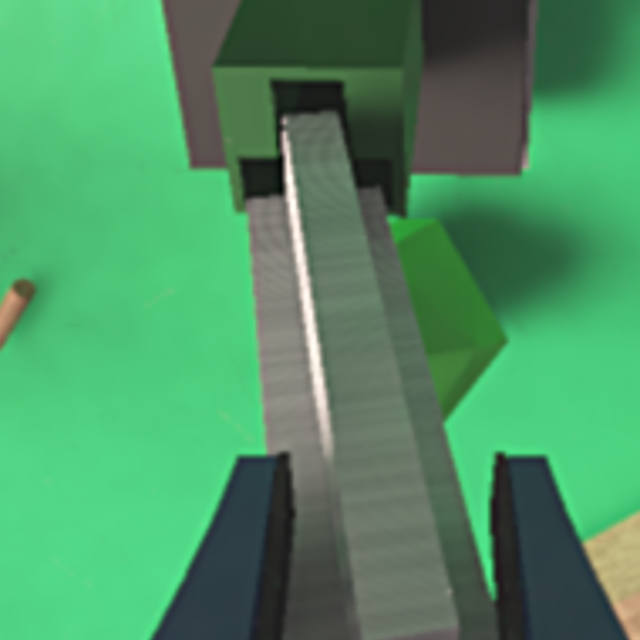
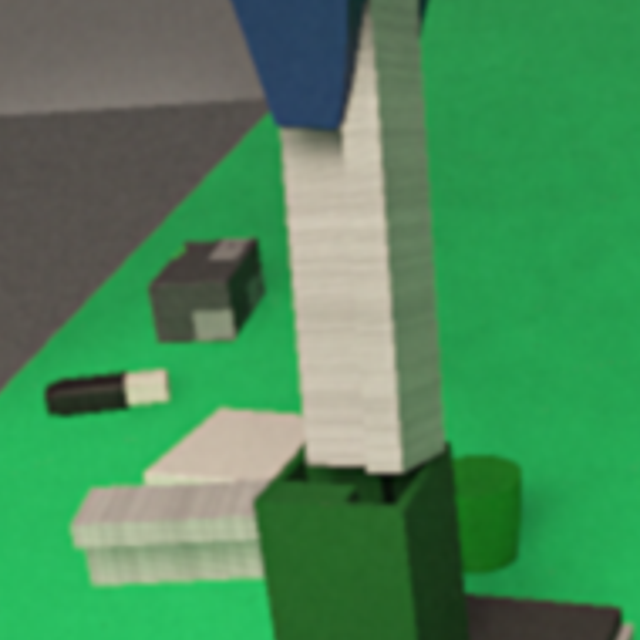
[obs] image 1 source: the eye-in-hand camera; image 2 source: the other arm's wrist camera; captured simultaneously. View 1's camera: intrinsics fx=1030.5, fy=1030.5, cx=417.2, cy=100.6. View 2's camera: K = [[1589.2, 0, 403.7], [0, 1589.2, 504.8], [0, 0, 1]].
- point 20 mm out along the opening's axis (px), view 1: x=296, y=218
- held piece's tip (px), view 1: x=312, y=172
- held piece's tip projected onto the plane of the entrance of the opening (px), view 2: x=371, y=472
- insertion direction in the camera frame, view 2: [0.10, 0.89, 0.45]
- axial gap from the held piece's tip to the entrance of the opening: 2.8 mm
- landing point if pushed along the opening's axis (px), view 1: x=314, y=163
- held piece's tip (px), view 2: x=369, y=460
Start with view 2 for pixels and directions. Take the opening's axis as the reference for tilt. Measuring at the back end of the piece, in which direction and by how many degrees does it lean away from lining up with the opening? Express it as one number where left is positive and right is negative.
-3°
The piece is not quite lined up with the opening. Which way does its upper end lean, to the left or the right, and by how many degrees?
To the right, 3°
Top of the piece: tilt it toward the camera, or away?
Toward
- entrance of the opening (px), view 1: x=313, y=145
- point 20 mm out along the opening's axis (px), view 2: x=343, y=382
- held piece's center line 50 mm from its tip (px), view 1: x=349, y=374
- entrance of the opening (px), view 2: x=354, y=470
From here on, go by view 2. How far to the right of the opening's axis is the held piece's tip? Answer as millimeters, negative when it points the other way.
3.5
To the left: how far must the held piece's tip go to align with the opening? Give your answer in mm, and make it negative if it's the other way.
3.5
